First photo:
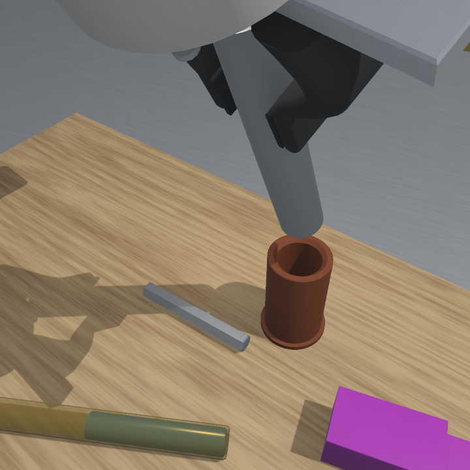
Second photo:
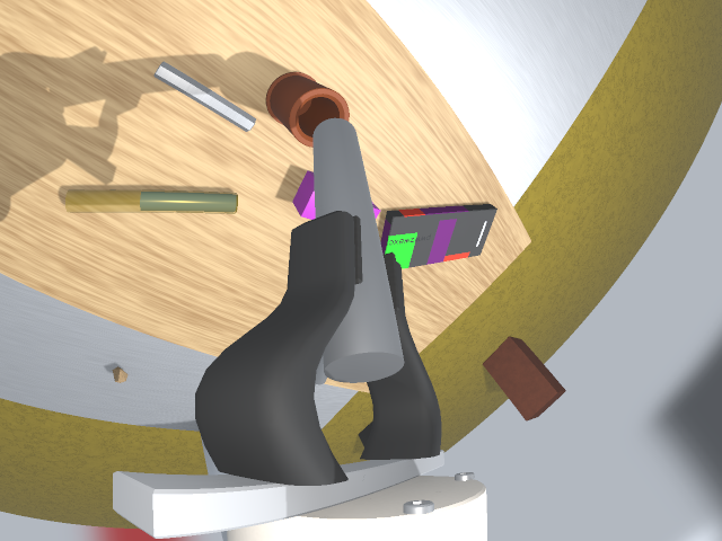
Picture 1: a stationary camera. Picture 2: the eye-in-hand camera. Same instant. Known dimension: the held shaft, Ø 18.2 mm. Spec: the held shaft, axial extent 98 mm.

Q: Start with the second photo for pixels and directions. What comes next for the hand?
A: Tilt the held shaft's back end 17° right and 11° up in the image, pivoting on its tip. Move the held shaft 2.0 mm right and 1.6 mm up in the image. Then slide it straight in.
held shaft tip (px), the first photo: [301, 219]
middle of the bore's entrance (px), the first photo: [300, 256]
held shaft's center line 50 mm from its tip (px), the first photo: [278, 140]
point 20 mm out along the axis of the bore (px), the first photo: [303, 224]
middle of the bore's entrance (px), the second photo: [320, 118]
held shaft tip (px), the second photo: [334, 137]
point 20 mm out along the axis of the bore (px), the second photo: [335, 129]
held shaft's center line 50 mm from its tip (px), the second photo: [345, 219]
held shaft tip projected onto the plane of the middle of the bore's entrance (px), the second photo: [316, 122]
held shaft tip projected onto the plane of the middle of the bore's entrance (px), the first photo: [296, 259]
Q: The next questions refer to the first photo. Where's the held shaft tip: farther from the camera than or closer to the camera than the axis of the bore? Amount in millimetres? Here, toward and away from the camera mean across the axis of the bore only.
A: closer, 2.2 mm
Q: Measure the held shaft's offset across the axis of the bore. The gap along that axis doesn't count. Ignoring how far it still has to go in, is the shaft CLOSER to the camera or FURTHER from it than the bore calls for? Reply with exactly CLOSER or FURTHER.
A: CLOSER
